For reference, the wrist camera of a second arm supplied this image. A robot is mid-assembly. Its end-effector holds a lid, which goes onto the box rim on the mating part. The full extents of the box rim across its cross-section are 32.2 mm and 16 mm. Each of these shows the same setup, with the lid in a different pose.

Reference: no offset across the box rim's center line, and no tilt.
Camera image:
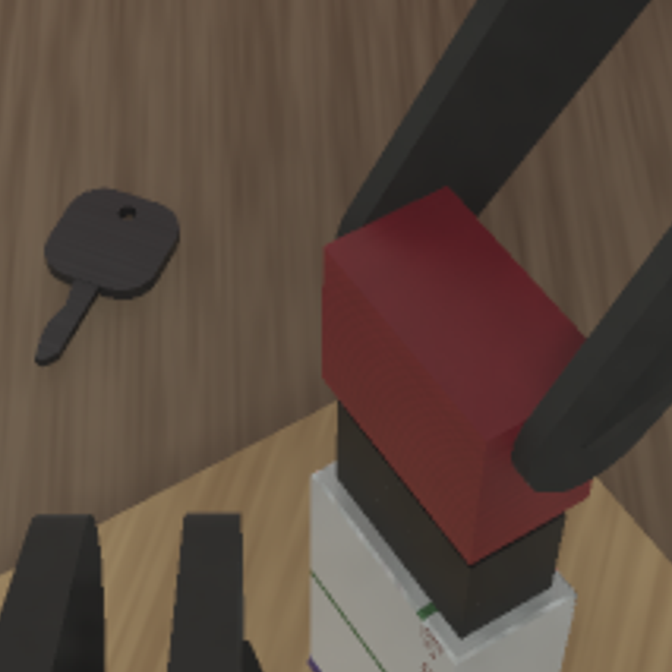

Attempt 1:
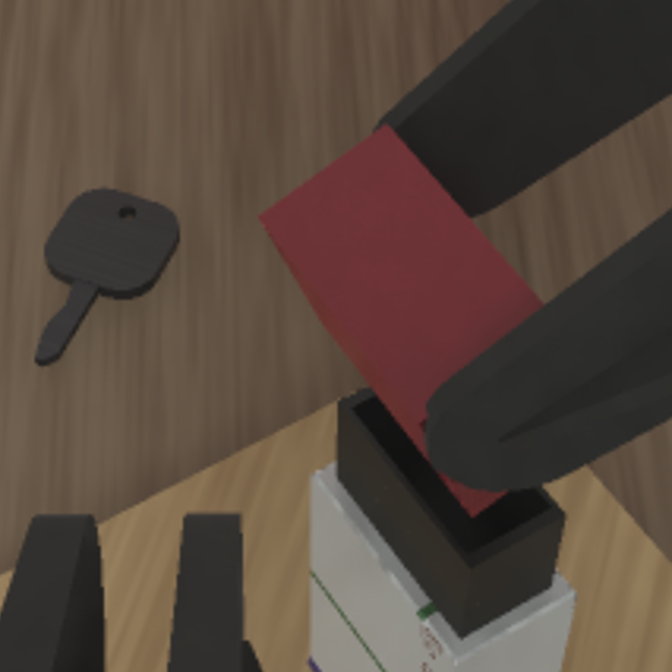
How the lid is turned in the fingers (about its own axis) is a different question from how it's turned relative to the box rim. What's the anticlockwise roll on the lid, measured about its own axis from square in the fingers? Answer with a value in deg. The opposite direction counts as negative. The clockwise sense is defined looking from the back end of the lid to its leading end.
+22

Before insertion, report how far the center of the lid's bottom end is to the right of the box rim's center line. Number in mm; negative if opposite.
-0.4

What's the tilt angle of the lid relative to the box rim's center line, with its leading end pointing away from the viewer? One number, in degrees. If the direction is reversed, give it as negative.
+12

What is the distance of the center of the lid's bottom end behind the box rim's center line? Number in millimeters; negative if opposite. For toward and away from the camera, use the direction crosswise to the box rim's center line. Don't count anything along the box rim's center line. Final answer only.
-2.1

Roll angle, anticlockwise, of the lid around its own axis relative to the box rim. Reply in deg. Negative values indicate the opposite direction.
-1

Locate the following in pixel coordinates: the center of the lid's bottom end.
[455, 373]

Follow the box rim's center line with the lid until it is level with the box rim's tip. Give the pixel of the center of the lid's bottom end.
[445, 468]

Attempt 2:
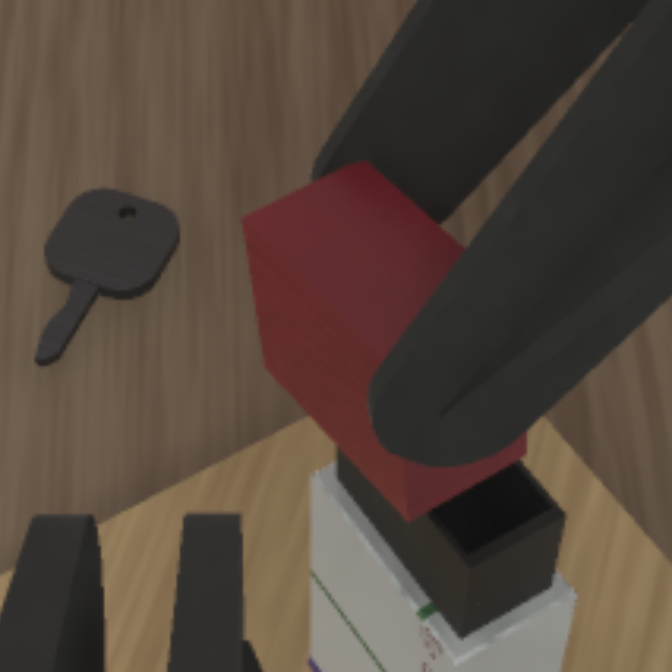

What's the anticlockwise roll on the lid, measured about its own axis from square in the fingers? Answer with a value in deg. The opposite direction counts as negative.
+24

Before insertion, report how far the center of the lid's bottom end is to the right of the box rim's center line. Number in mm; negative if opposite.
-8.4

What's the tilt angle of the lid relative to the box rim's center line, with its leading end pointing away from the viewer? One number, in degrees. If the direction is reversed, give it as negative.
-8

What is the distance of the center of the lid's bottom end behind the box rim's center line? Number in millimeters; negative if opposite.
+3.5

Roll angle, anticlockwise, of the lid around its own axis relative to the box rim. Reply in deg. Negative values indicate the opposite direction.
+1

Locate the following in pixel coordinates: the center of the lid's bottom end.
[391, 411]

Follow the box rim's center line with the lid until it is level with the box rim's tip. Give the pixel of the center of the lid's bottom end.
[390, 430]
